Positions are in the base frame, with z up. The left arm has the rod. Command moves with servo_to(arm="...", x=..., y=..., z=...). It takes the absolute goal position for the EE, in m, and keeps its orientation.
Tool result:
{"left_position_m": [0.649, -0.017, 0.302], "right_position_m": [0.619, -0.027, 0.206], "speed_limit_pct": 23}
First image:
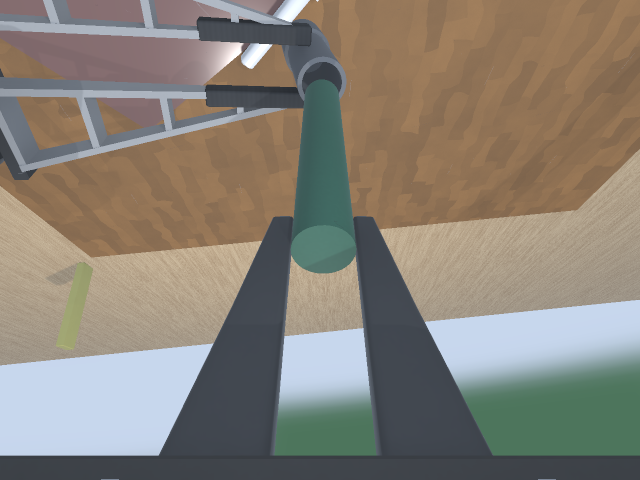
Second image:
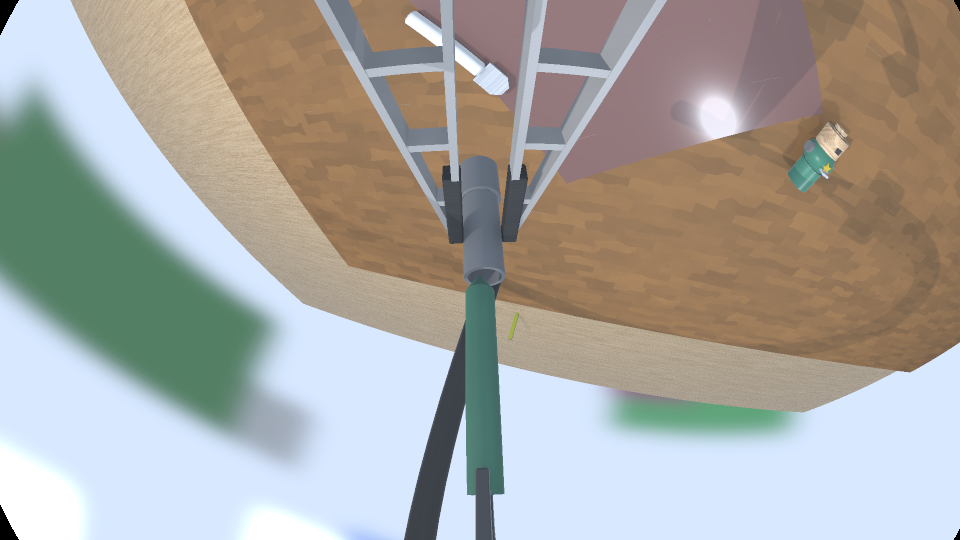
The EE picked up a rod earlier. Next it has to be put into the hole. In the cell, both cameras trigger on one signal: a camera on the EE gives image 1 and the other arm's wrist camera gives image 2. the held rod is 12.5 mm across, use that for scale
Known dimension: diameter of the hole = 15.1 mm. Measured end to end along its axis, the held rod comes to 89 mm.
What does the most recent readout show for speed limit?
23%
